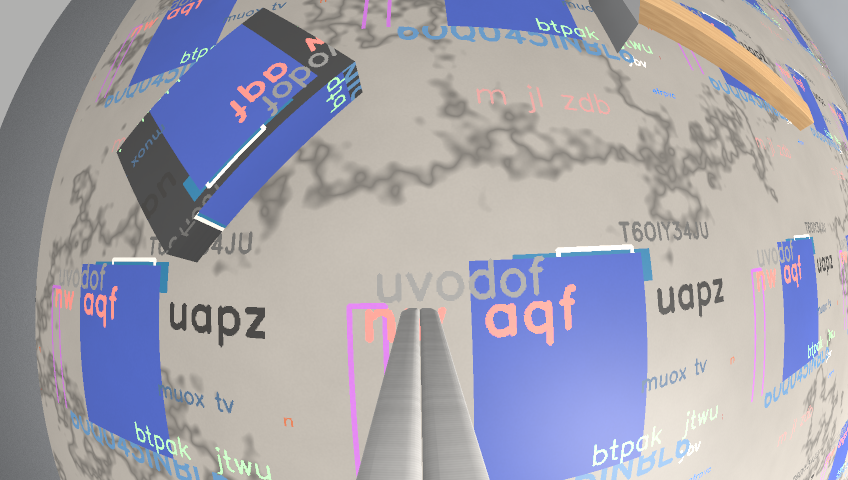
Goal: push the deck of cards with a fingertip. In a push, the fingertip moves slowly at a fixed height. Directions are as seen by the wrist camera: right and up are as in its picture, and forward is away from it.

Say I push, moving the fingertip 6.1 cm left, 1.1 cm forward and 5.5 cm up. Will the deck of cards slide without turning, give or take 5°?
Yes.
